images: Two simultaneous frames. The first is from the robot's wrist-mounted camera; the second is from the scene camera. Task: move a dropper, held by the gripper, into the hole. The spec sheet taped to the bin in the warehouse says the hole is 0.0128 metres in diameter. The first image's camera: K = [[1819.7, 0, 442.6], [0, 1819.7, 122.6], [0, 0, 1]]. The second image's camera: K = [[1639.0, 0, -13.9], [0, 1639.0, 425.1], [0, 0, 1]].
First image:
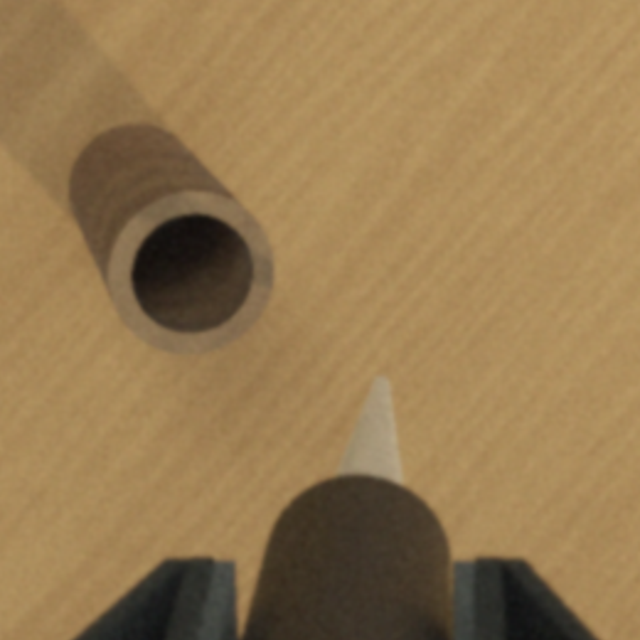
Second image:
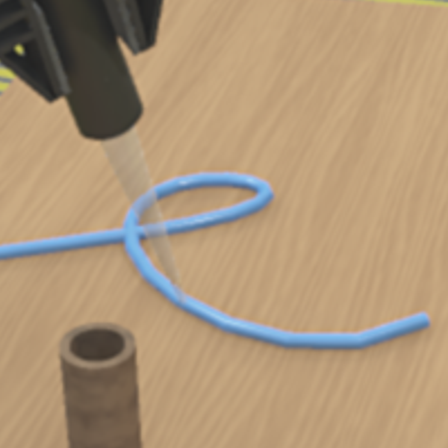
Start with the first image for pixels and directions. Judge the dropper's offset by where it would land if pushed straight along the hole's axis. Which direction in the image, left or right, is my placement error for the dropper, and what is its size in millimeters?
Right, 17 mm
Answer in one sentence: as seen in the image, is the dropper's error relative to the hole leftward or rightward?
Its error is rightward.
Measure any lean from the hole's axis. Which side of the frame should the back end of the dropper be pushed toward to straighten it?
Right
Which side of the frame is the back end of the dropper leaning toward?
Left
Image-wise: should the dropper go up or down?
Up
